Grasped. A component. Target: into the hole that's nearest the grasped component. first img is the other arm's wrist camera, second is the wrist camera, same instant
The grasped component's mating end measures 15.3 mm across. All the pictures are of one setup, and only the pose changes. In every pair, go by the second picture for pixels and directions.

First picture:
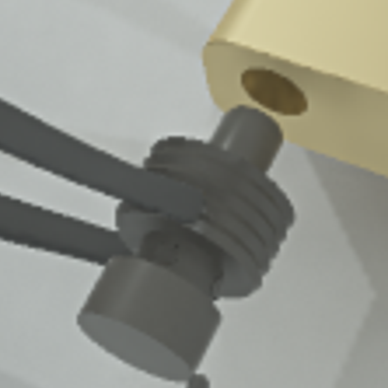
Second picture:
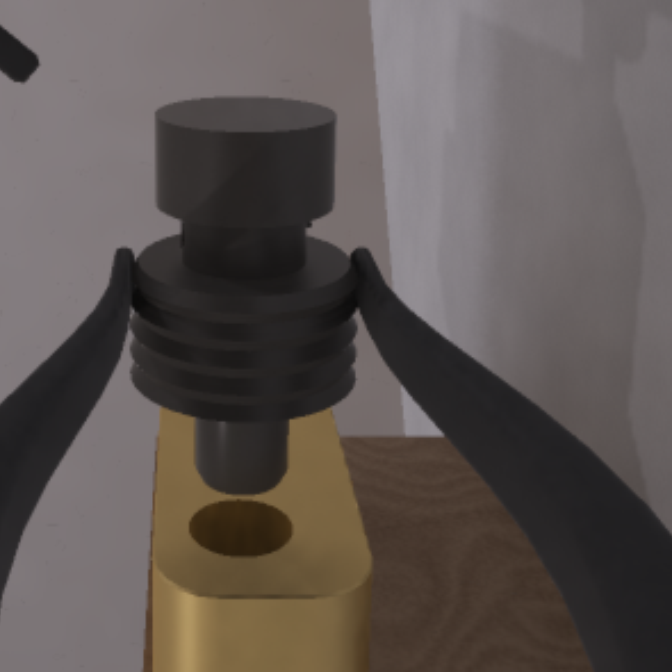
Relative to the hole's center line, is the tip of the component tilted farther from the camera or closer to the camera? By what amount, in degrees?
0.0°
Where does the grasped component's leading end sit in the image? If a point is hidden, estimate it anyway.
(241, 474)

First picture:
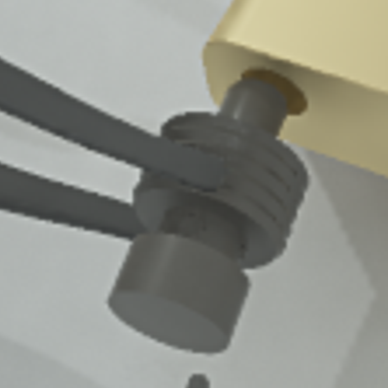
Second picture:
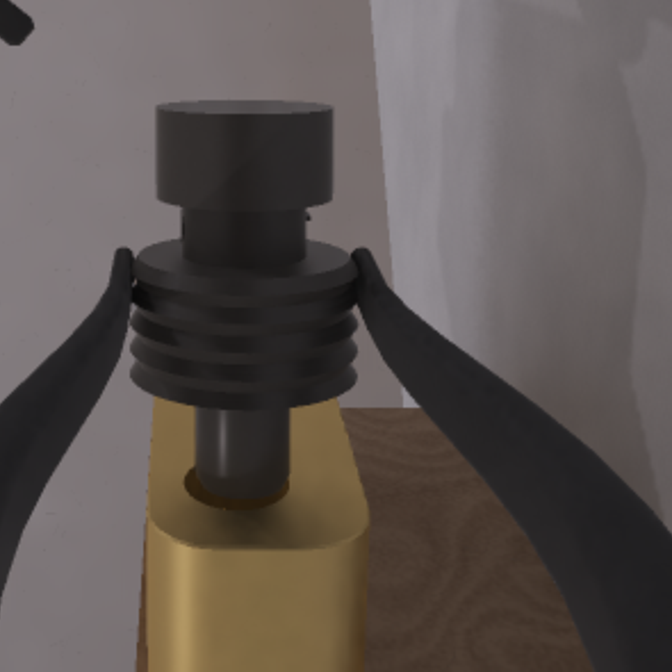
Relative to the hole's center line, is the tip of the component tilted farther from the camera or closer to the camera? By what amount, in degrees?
Closer, 6.4°
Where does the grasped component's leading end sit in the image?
(242, 481)
